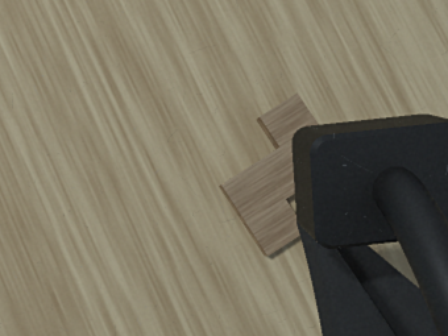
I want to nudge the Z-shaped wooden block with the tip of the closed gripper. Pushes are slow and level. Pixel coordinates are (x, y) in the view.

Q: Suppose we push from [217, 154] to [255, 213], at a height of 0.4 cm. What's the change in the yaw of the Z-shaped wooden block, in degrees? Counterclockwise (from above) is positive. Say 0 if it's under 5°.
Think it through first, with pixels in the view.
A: In the view, it goes mostly down.
The center of mass is at [280, 174].
The push's line passes left of the center of mass.
Pushing down, left of the center of mass, turns it counterclockwise.
Answer: 40
